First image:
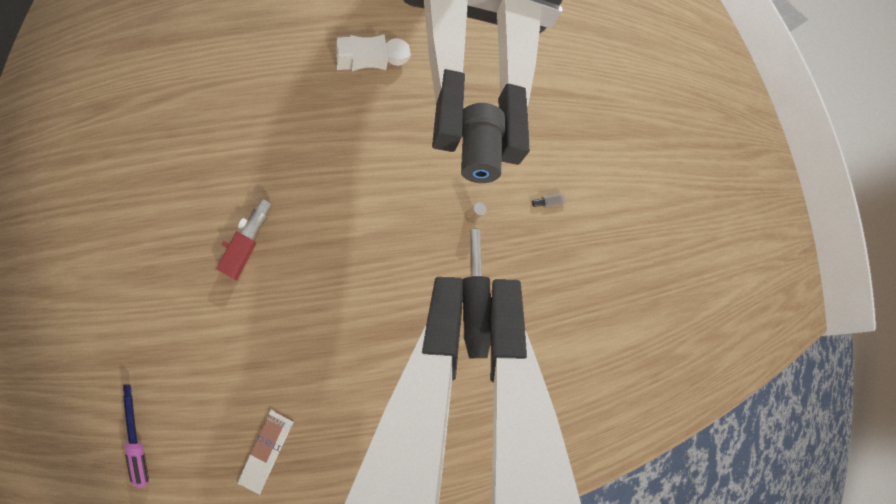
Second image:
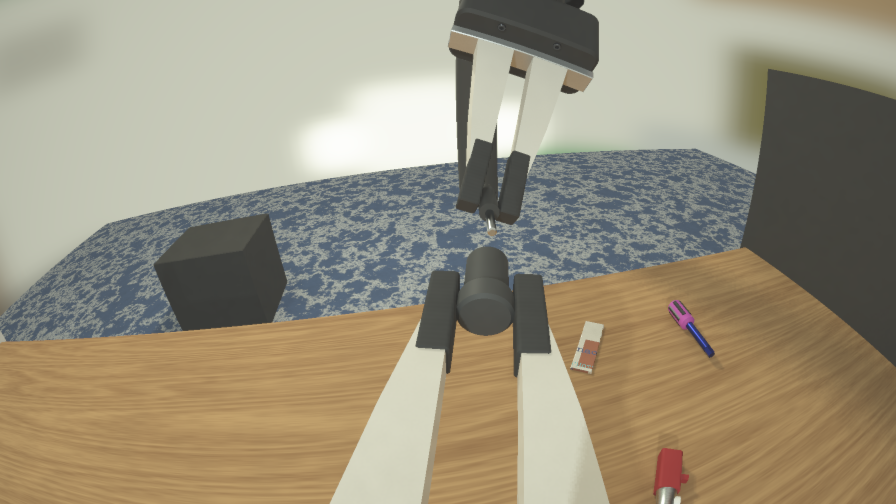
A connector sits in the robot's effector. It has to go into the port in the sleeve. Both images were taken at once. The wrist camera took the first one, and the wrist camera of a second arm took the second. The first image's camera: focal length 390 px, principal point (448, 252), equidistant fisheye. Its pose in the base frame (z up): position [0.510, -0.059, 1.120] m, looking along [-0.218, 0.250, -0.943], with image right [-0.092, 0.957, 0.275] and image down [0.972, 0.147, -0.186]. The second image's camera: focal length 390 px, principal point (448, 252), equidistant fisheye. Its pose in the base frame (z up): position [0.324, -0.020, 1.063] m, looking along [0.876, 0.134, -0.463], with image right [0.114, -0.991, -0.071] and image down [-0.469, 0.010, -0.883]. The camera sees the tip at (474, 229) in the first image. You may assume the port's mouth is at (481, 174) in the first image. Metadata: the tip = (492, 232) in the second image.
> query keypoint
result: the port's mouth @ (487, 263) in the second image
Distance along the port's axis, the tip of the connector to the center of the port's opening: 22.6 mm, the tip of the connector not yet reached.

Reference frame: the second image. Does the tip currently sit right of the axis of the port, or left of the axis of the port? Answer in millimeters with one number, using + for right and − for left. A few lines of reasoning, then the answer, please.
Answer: Tip at (492, 232), port at (487, 263)
Gap along the axis ≈ 22.6 mm
Pushed straight in, it lands at (491, 264)
Its miss has a component of 4.3 px right
Scale that way ≈ 2.72 px/mm
Offset = 4.3 / 2.72 = 1.6 mm
Answer: 1.6
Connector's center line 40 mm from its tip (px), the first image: (477, 343)
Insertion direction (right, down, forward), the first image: [0.06, -0.94, 0.32]
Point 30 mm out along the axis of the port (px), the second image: (488, 222)
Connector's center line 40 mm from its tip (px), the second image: (486, 192)
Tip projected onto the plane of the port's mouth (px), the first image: (476, 174)
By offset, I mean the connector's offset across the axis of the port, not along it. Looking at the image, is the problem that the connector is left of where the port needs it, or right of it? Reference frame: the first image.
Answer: It's left of it.
